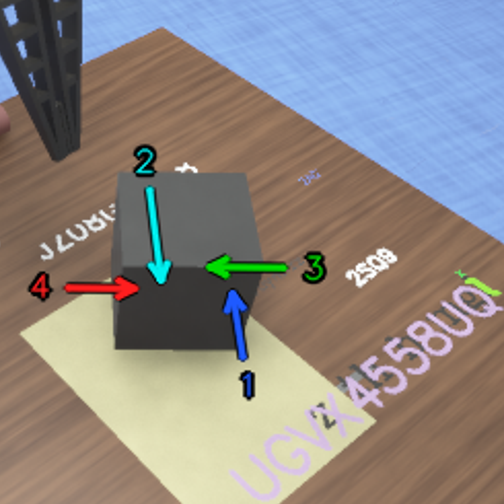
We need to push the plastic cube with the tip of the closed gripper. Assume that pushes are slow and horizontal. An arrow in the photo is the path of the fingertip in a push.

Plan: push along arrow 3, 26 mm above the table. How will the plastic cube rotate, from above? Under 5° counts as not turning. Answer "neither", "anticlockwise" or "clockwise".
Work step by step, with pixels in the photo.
The push goes from (284, 267) to (210, 266).
In the photo, it goes mostly left.
The center of mass is at (178, 262).
The push's line passes through the center of mass.
Pushing left, through the center of mass, slides it with almost no turn.
Answer: neither
